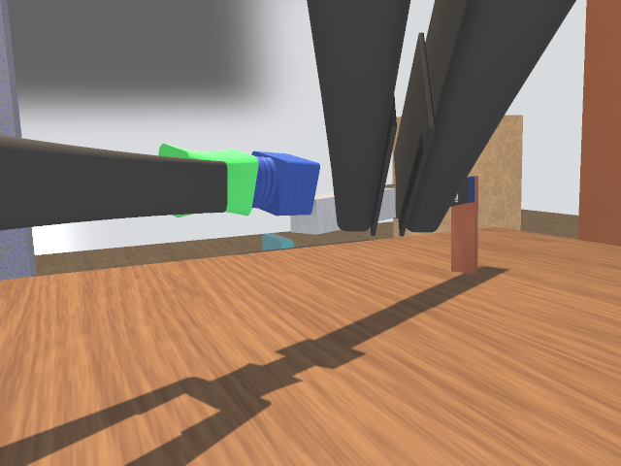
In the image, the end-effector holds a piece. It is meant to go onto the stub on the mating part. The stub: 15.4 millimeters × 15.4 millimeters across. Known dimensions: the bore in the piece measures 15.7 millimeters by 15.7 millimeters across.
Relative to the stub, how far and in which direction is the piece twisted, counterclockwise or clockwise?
It's twisted 13° clockwise.
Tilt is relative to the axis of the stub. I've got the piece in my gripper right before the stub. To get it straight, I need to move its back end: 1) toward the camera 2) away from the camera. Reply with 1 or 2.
1
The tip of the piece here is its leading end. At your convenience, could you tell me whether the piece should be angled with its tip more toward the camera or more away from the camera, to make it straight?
Away
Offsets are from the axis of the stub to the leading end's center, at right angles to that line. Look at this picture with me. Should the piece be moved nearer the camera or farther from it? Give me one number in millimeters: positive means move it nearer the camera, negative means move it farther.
-1 mm
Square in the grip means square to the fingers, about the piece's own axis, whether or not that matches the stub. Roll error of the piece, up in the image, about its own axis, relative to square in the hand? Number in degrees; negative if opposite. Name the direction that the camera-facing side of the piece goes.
-13
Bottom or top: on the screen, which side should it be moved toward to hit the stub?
bottom
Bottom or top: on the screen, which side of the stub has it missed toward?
top
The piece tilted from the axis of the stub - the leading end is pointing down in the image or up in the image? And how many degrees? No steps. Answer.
Down, 5°
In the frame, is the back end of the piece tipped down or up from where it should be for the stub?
up
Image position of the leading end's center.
(298, 183)
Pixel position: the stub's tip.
(303, 216)
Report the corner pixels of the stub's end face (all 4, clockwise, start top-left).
(289, 198), (316, 199), (317, 234), (290, 232)
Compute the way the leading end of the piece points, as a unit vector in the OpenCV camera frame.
[0.70, -0.04, 0.71]
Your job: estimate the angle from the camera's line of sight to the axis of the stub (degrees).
41°
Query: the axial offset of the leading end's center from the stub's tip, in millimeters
2 mm
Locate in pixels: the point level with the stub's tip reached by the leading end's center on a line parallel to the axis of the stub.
(301, 183)
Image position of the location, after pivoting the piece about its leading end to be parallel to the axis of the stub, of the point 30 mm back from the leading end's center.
(249, 188)
